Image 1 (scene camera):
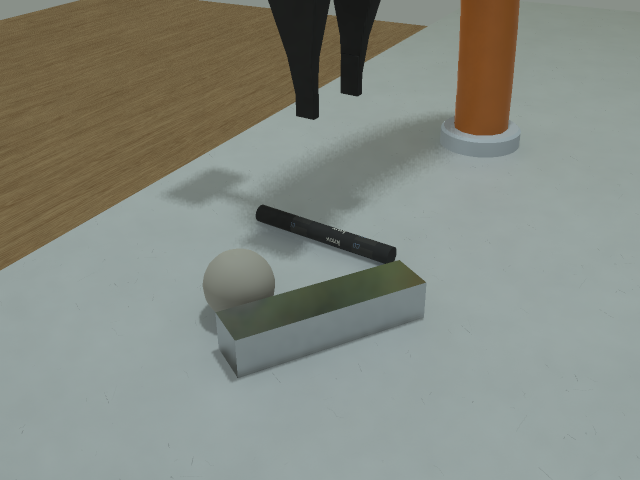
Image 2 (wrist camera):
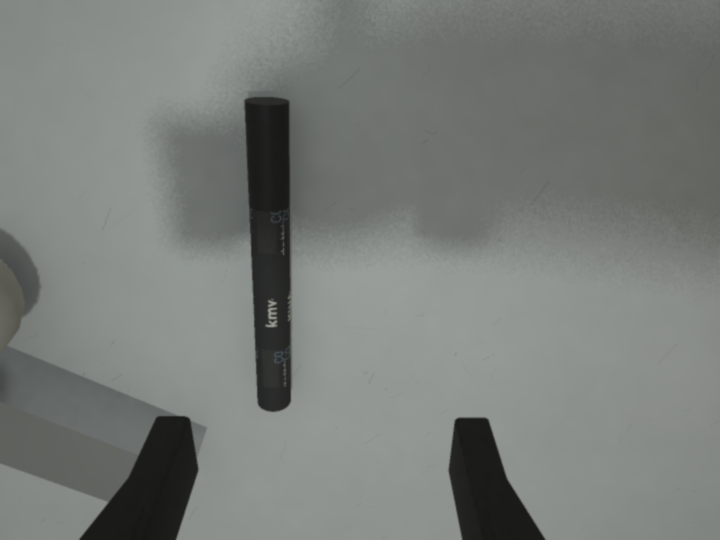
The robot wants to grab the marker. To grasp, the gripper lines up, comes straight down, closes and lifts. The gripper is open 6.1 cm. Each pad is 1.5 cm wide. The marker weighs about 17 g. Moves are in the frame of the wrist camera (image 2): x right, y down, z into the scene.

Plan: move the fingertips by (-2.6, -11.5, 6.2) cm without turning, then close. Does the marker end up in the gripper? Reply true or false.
false
